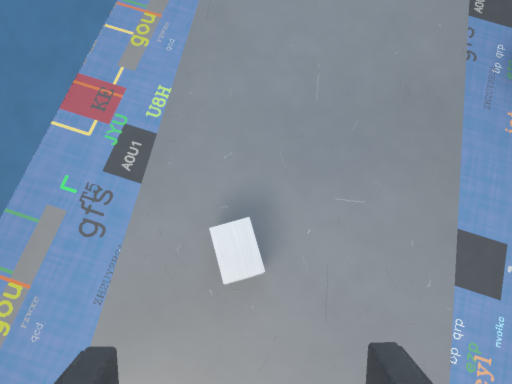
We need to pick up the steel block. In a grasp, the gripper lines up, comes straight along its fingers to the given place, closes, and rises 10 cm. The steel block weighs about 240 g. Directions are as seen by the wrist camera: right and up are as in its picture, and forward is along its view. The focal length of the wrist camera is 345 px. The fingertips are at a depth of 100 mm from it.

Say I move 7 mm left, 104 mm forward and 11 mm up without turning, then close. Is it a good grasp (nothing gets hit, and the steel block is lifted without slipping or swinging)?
No

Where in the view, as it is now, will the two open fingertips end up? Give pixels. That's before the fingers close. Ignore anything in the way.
(177, 260) and (298, 259)

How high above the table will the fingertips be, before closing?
40 mm
